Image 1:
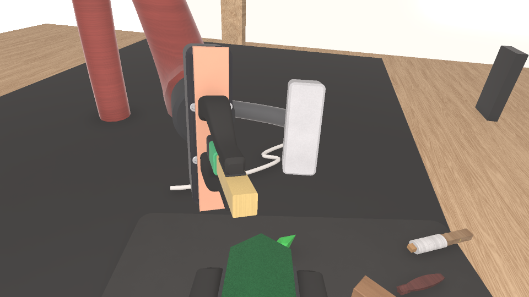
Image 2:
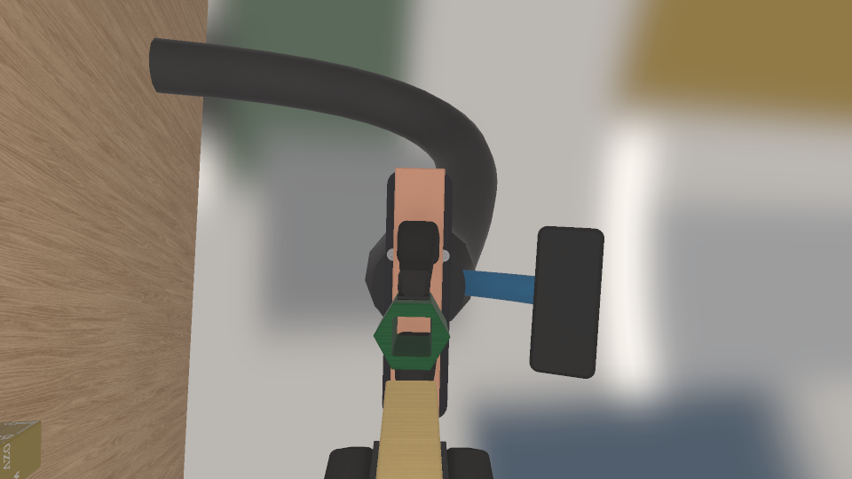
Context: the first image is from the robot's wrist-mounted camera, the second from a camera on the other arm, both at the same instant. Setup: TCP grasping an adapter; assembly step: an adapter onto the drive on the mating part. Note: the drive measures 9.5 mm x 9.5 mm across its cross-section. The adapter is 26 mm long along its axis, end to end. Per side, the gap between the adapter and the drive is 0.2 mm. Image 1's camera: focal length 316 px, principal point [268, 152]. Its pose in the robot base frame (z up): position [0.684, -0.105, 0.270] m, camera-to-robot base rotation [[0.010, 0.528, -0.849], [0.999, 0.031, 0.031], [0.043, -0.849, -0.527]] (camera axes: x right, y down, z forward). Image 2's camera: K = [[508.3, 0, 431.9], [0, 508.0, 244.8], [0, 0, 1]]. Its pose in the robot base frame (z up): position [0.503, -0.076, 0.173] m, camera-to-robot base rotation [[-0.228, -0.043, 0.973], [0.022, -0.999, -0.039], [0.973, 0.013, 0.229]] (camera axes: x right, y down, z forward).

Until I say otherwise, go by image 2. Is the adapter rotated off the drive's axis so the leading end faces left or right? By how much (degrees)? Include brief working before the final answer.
Leading end at [411, 336]
20 mm back along its center line: [413, 322]
If it were straight, that would be at [412, 303]
The difference has a component of 1.5 px right
At about 3.49 px/mm, that's 1.5 / 3.49 = 0.4 mm
Its rear end leans asin(0.4 / 20) = 1° that way, so its leading end points left
Answer: left, 1°

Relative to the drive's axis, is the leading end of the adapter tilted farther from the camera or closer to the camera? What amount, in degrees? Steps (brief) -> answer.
Leading end at [411, 336]
20 mm back along its center line: [413, 322]
If it were straight, that would be at [412, 303]
The difference has a component of 18.4 px farther from the camera
At about 3.17 px/mm, that's 18.4 / 3.17 = 5.8 mm
Its rear end leans asin(5.8 / 20) = 17° that way, so its leading end points closer to the camera
Answer: closer, 17°

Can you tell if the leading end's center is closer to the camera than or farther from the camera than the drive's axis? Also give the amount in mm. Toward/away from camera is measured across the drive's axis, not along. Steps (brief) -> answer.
Image 2: leading end at [411, 336], drive at [410, 402]
Image 1: leading end at [260, 261], drive at [245, 205]
Let g be the gap along the axis, d the offset away from image 2's camera, and s the offset to the right in image 2
s ≈ -0.1 mm
In image 2 it looks 15.5 mm out along the axis: 0.58 g - 0.82 d = 15.5
In image 1 it looks -2.7 mm across the axis (right is positive): -0.93 d + 0.37 s = -2.7
Solving: g = 30.8 mm, d = 2.9 mm
Answer: farther, 2.9 mm
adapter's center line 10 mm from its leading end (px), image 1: [259, 288]
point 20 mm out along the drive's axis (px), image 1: [259, 237]
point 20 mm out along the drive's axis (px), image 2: [411, 348]
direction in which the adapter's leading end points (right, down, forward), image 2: [0.01, 0.02, -1.00]
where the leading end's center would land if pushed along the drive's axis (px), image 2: [410, 415]
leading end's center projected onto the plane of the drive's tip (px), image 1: [237, 206]

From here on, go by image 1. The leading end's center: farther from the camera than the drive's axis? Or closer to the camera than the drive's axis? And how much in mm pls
closer, 0.9 mm

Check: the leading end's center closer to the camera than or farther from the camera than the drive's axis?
closer
